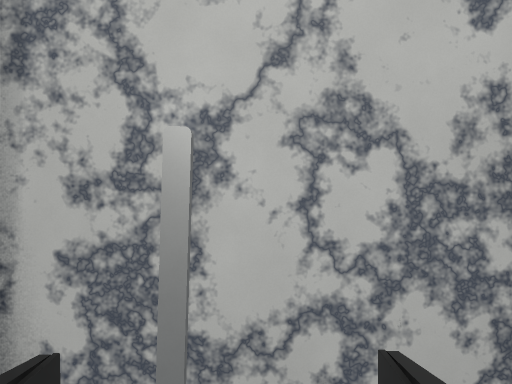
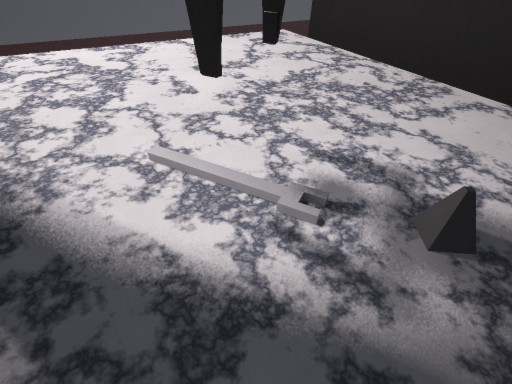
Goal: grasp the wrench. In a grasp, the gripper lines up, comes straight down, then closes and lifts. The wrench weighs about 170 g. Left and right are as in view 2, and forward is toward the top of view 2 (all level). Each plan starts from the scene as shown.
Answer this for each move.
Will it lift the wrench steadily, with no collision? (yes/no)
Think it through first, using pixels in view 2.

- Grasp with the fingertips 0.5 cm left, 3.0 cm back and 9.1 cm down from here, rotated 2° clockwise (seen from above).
Open fingertips: (207, 212) and (260, 154)
Their height above the table: 0.4 cm
Way in: clear.
The fingers overlap it by 0.4 cm from their tips.
Width at the pads: 1.3 cm
Once gripped, the pads press on it head-on.
Weight: about 170 g
Center of mass: (236, 179), 0.1 cm horizontally from the middle of where it's gripped
The pads can hold that.
Answer: yes

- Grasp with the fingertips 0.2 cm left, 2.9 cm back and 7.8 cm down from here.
Open fingertips: (211, 199) and (262, 141)
Their height above the table: 1.7 cm
Way in: clear.
Between the pads: nothing. They close 0.8 cm short of it.
Answer: no

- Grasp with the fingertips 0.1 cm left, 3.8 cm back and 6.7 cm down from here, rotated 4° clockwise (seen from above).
Open fingertips: (207, 192) and (268, 136)
Their height above the table: 2.8 cm
Way in: clear.
Between the pads: nothing. They close 2.0 cm short of it.
Answer: no

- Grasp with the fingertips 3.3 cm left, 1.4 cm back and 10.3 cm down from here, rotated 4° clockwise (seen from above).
Open fingertips: (173, 207) and (233, 155)
Their height above the table: -0.8 cm
Way in: a finger hits the table at (229, 146).
Answer: no
